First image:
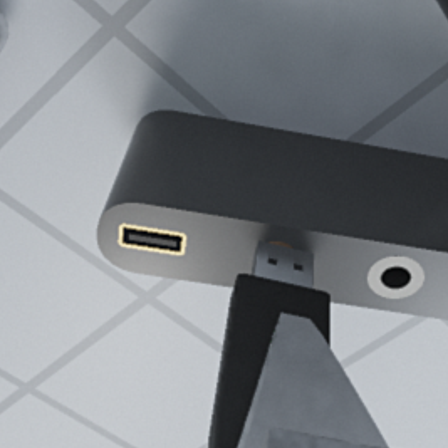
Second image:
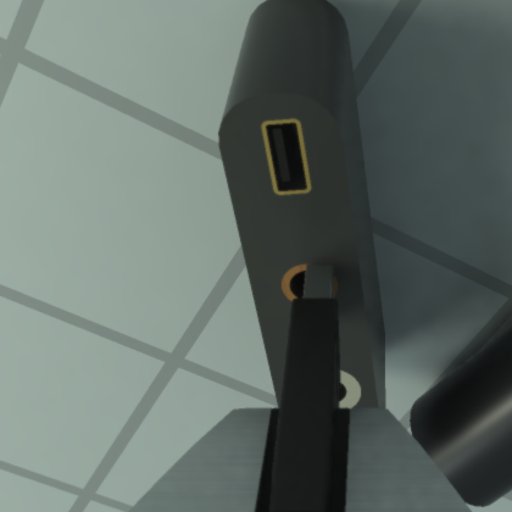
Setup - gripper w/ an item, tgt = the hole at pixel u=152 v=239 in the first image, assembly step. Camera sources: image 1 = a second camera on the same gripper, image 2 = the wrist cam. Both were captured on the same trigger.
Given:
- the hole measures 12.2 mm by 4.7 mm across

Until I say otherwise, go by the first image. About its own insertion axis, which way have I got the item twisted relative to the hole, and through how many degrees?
Clockwise, through 5.3 degrees.
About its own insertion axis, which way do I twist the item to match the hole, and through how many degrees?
Counterclockwise, through 5.3 degrees.
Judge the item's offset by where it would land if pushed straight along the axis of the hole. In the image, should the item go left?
Yes
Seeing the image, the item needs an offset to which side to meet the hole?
The left
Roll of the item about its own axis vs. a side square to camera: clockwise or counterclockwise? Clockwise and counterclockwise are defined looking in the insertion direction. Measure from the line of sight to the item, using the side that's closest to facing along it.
Clockwise
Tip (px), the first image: (284, 254)
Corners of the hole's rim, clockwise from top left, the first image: (122, 226), (183, 235), (181, 252), (121, 243)
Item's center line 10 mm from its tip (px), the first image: (281, 287)
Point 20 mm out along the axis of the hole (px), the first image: (131, 308)
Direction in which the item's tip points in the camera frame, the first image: [0.00, -0.60, 0.80]
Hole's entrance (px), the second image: (286, 157)
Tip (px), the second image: (321, 291)
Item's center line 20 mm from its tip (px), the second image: (314, 375)
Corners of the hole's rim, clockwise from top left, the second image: (265, 124), (296, 122), (307, 189), (277, 191)
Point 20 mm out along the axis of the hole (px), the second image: (275, 236)
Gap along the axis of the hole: 0.1 mm
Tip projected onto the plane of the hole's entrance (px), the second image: (321, 290)
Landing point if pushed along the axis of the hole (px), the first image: (284, 253)
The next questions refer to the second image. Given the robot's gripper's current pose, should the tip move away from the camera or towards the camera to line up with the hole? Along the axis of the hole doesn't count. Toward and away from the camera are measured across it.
Towards
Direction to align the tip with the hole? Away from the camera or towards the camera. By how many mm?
26.0 mm towards
